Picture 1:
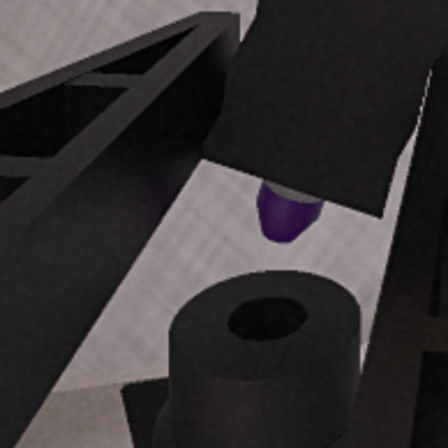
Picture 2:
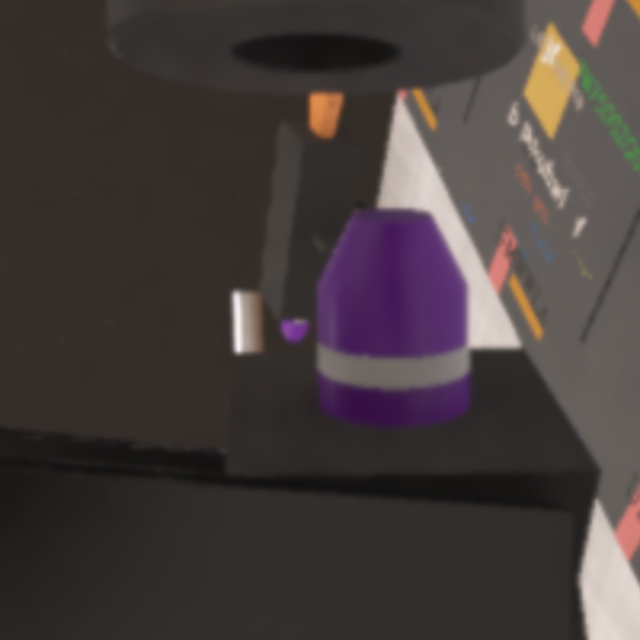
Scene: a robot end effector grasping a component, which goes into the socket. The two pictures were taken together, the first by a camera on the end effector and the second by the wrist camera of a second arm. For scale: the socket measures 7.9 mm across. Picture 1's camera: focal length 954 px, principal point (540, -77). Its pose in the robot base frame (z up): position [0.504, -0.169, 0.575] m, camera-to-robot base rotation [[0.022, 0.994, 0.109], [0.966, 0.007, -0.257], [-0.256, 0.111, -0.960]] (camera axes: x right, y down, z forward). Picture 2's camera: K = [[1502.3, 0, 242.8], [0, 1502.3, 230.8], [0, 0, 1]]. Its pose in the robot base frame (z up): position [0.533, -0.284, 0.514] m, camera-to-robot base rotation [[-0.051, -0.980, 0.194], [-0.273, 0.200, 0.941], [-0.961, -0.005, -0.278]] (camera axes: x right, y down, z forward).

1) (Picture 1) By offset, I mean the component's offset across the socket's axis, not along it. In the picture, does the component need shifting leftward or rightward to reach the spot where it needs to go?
It needs shifting leftward.
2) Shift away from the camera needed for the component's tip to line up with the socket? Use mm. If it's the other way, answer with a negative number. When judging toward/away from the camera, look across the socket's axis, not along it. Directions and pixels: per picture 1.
-4
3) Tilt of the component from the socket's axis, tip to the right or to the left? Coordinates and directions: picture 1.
Left
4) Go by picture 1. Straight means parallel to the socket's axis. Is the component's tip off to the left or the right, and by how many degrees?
The left, 17°
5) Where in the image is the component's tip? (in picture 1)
(278, 234)
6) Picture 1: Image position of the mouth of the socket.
(267, 317)
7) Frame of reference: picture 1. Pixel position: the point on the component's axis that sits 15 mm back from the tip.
(324, 106)
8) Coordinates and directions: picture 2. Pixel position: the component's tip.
(392, 214)
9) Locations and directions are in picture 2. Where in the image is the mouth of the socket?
(315, 54)
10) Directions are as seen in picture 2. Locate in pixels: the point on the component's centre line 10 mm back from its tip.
(393, 424)
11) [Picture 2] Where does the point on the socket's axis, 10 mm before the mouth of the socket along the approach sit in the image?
(312, 270)
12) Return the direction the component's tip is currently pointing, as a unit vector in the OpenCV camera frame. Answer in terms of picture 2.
[-0.02, -0.98, -0.19]
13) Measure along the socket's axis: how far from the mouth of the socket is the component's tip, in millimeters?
7 mm
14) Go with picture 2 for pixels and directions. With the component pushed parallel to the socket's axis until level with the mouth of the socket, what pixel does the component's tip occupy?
(393, 56)
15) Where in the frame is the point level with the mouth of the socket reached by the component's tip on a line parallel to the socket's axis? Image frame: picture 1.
(277, 297)
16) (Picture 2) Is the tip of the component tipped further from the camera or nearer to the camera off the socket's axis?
Nearer
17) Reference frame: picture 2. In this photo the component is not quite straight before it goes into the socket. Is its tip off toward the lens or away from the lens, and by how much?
Toward the lens, 17°
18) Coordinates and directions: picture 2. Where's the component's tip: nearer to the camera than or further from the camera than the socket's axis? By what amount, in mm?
0 mm
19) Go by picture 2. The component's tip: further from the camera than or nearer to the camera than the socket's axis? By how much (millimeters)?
0 mm
